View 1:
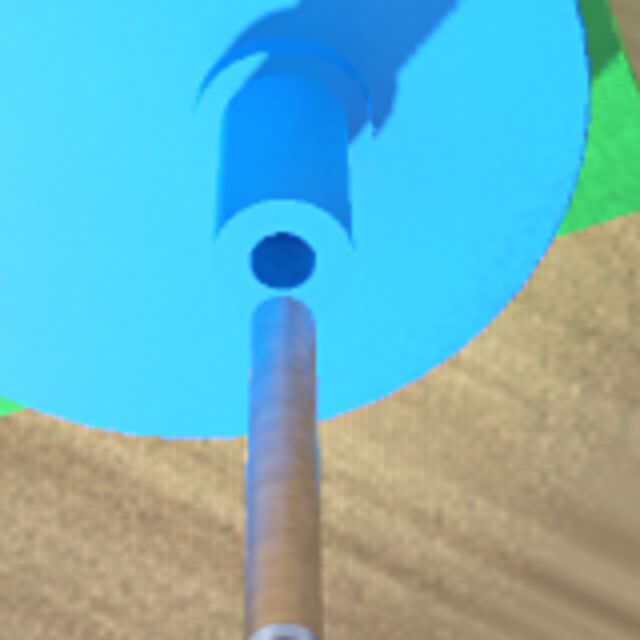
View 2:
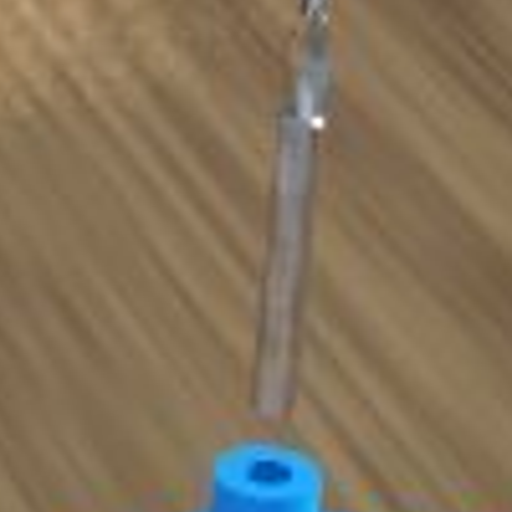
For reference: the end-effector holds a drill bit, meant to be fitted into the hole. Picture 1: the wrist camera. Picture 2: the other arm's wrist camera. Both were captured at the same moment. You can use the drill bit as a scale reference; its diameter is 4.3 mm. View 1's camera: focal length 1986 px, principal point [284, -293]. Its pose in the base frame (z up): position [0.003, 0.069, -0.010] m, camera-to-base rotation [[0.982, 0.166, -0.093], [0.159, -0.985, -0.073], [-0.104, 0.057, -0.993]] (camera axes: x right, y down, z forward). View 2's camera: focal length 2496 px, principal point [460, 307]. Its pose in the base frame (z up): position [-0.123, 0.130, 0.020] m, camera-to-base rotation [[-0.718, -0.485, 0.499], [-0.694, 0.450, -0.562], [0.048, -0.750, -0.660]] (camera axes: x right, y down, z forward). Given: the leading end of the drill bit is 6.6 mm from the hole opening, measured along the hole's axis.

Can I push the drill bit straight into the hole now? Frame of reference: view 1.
Yes. It's lined up and straight, so slide it straight in.
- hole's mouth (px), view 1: [282, 261]
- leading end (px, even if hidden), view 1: [282, 319]
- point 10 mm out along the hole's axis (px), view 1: [282, 354]
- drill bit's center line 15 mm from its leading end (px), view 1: [283, 479]
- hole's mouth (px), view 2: [267, 472]
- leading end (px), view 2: [272, 409]
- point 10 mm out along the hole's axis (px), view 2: [277, 375]
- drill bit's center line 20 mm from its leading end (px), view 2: [292, 205]
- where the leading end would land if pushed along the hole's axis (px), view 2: [266, 473]
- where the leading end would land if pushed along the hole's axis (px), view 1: [282, 259]
